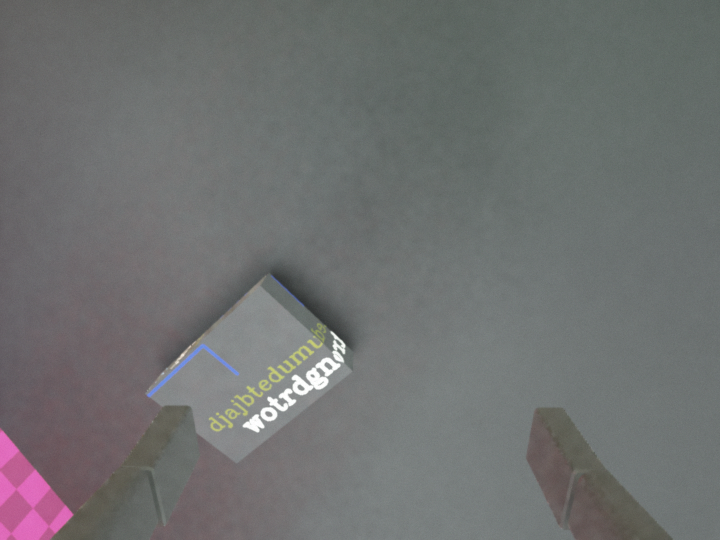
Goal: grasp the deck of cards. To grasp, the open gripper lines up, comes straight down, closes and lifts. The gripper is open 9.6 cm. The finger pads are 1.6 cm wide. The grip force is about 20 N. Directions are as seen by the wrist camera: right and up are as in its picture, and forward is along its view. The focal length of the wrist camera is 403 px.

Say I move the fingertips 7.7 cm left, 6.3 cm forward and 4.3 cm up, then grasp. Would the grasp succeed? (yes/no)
no
